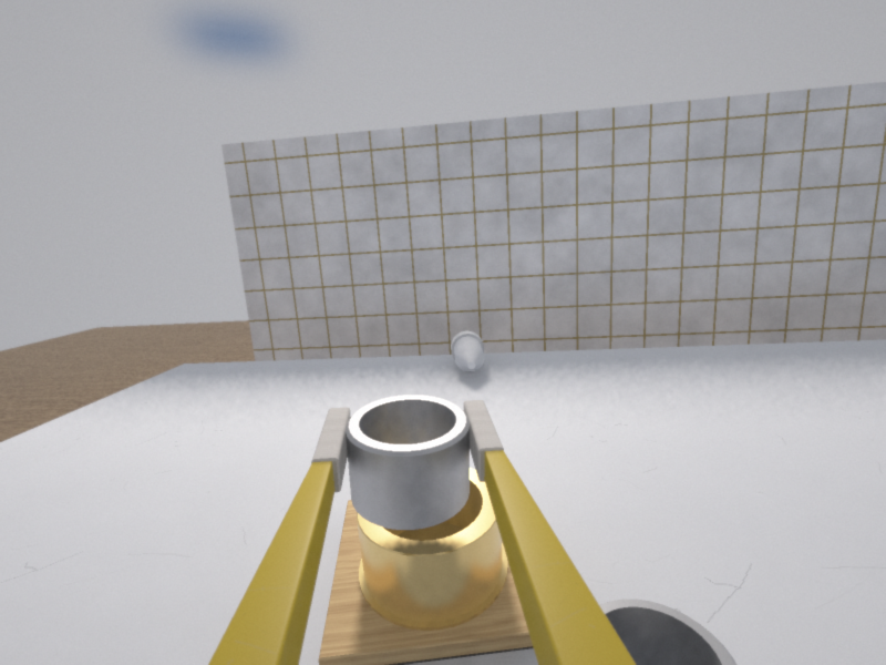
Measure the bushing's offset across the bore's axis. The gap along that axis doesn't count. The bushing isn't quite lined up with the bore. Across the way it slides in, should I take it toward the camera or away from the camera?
away

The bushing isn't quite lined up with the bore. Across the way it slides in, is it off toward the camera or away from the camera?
toward

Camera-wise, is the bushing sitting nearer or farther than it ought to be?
nearer

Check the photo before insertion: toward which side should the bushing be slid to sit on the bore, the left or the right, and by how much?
The right, 6 mm

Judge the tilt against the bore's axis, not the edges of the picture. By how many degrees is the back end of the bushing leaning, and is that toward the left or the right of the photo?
2°, toward the right.
